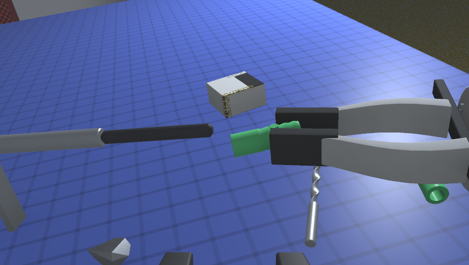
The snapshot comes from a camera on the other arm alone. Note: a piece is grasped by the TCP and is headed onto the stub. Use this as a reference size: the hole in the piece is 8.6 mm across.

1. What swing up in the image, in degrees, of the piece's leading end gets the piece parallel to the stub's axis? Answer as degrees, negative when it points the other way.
8
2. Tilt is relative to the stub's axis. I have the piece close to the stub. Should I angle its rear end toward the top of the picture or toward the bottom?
Bottom
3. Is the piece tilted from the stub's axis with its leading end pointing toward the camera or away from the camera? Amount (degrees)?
Toward, 9°
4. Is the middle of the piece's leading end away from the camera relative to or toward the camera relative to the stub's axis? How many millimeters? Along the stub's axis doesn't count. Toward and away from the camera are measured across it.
Can't tell exactly from this view: somewhere between 6.0 mm away and 18.0 mm away. I'd look again from closer, or from another side.
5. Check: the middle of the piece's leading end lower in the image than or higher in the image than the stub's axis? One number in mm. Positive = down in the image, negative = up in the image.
10.3
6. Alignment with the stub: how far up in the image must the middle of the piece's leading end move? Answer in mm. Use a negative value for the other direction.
10.3
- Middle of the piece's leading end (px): (232, 146)
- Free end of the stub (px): (212, 129)
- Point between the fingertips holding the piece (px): (274, 134)
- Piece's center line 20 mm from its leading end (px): (265, 139)
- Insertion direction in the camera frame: [-0.99, 0.07, 0.15]
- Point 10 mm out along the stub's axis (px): (229, 128)
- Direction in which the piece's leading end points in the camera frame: [-0.98, 0.21, -0.01]
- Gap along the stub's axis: 9.7 mm
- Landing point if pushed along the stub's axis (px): (216, 147)
